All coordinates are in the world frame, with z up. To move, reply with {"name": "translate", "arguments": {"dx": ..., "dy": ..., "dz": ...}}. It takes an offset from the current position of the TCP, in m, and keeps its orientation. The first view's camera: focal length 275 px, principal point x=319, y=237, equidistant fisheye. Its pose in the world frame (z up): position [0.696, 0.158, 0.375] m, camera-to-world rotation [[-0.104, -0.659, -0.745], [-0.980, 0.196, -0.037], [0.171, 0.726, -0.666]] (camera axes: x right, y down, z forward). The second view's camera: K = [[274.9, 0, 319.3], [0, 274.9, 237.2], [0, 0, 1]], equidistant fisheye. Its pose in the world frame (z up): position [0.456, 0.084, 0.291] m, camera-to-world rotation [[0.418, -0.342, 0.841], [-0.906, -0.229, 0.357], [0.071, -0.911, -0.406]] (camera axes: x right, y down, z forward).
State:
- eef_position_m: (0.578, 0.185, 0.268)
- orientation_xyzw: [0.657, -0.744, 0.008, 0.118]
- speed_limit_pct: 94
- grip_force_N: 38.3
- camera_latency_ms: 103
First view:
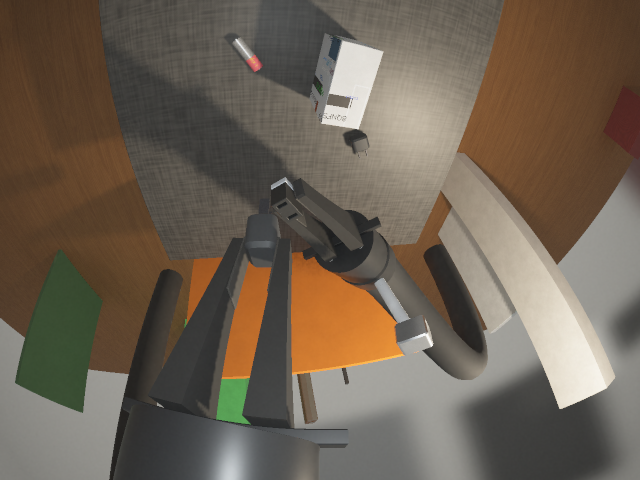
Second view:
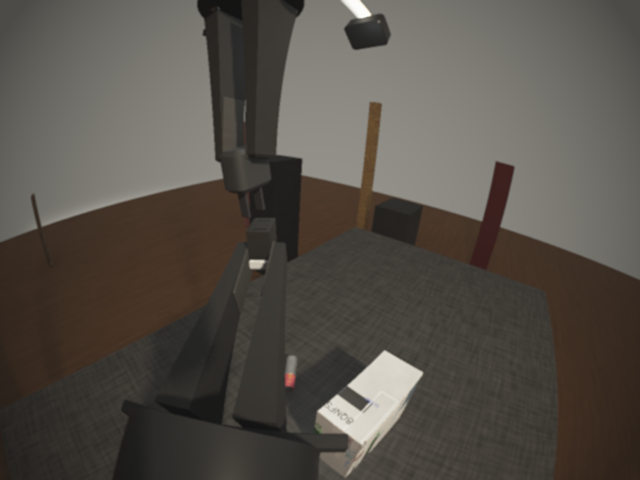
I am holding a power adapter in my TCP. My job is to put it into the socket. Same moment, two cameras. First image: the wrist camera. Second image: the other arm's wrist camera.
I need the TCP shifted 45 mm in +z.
{"name": "translate", "arguments": {"dx": 0.000, "dy": 0.000, "dz": 0.045}}
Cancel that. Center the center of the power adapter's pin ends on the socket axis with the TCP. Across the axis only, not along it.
{"name": "translate", "arguments": {"dx": -0.009, "dy": -0.012, "dz": 0.000}}
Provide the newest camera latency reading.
103 ms
